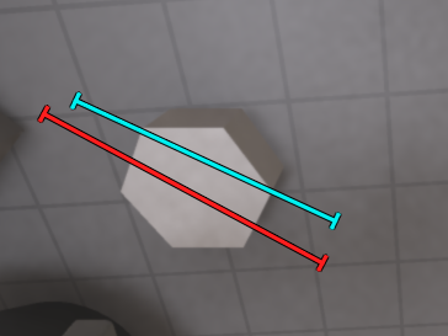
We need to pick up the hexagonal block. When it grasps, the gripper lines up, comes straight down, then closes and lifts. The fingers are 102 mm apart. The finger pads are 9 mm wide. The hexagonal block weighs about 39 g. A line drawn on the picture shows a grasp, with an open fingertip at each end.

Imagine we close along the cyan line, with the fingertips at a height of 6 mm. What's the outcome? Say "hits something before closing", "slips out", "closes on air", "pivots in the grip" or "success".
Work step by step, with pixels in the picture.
Open fingertips: (75, 100) and (335, 221)
Way in: clear.
The fingers overlap it by 18 mm from their tips.
Width at the pads: 45 mm
Once gripped, the pads press on it head-on.
Weight: about 39 g
Center of mass: (207, 178), 3 mm horizontally from the middle of where it's gripped
The pads can hold that.
Answer: success
